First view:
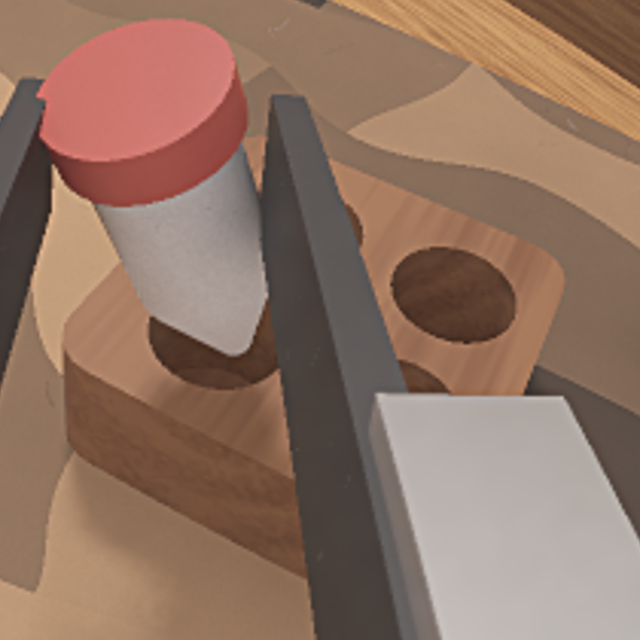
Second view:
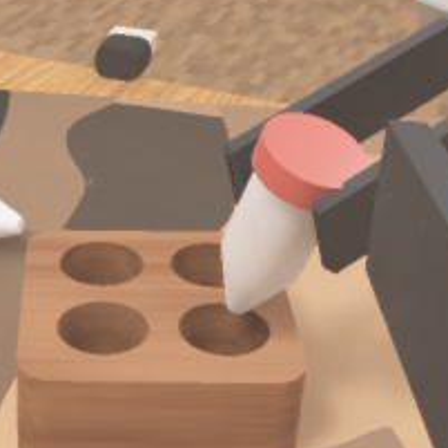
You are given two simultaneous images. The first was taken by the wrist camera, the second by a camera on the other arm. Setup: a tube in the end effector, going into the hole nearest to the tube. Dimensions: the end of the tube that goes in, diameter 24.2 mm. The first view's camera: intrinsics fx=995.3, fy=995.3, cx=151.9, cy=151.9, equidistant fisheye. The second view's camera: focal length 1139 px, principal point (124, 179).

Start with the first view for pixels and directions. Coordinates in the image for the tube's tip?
(235, 341)
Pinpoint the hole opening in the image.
(219, 332)
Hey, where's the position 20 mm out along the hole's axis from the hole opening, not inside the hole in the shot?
(230, 258)
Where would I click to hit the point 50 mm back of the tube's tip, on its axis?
(157, 148)
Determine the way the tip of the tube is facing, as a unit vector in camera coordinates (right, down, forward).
[0.29, 0.70, 0.66]
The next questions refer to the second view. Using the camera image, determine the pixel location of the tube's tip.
(236, 306)
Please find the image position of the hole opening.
(224, 328)
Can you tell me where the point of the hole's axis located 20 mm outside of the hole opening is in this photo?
(229, 270)
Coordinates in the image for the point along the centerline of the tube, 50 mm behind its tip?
(298, 184)
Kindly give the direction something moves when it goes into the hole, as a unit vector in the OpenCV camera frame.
[-0.03, 0.89, 0.46]
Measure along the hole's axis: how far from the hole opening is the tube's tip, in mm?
4.5 mm
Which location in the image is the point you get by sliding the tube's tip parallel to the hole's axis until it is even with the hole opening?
(234, 319)
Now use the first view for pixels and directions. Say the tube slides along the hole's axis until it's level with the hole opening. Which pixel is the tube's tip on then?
(232, 357)
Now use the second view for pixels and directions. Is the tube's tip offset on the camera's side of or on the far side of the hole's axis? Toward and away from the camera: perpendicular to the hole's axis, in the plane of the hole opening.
far side
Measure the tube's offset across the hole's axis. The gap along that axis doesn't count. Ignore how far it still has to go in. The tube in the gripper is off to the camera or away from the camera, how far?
Away from the camera, 5.5 mm.
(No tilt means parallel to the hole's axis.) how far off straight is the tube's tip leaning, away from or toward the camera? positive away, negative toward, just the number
+12°
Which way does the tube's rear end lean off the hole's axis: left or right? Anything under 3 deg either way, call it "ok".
right
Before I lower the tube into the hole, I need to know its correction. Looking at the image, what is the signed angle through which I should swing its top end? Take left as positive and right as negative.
16°
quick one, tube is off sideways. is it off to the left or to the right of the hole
to the right
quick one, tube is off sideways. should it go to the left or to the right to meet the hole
to the left
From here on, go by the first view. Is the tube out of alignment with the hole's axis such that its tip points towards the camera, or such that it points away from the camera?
away
